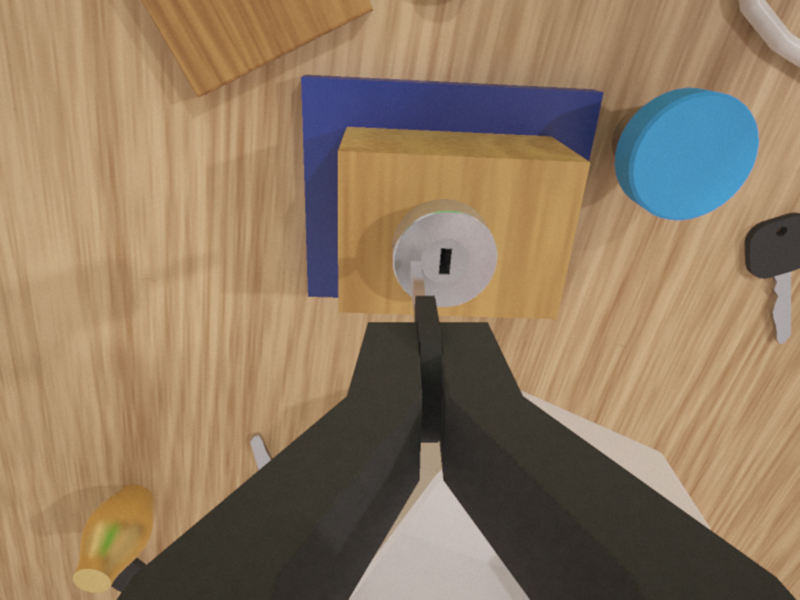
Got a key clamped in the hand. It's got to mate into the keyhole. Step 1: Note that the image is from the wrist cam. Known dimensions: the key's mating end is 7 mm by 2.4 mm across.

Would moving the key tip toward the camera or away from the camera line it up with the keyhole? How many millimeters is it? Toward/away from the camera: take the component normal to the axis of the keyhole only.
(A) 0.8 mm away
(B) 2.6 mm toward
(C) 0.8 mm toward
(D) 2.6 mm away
D
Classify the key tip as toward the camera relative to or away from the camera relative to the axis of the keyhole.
Toward
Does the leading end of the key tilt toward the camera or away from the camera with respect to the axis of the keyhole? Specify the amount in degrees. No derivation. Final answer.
Toward, 1°
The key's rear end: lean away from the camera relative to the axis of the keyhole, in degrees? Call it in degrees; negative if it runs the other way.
1
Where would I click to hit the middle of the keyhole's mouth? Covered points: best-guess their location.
(445, 261)
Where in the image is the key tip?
(415, 265)
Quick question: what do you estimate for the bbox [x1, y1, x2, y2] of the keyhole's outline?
[438, 247, 452, 274]
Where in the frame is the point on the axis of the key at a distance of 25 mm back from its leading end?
(420, 313)
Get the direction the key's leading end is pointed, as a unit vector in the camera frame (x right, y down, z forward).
[-0.02, -0.47, 0.88]
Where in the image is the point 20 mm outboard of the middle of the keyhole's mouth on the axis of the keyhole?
(454, 295)
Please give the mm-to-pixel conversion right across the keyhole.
3.8
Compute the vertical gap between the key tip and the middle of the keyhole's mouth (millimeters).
4.5 mm
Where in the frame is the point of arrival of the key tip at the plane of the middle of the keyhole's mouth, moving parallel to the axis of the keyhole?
(414, 258)
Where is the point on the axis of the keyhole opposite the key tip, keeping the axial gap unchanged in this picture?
(447, 268)
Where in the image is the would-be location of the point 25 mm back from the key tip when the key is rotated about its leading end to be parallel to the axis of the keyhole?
(421, 311)
